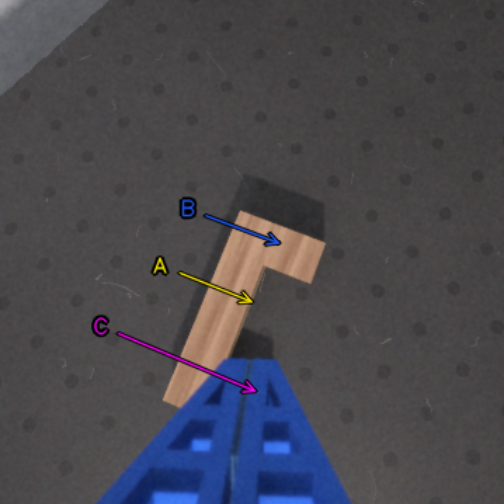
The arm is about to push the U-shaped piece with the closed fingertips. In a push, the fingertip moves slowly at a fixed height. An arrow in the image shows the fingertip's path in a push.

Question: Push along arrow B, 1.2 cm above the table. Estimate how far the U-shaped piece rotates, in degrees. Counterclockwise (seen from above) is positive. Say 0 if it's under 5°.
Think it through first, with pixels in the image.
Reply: The push goes from (205, 215) to (278, 242).
In the image, it goes mostly right.
The center of mass is at (240, 314).
The push's line passes above the center of mass.
Pushing right, above the center of mass, turns it clockwise.
Answer: -27
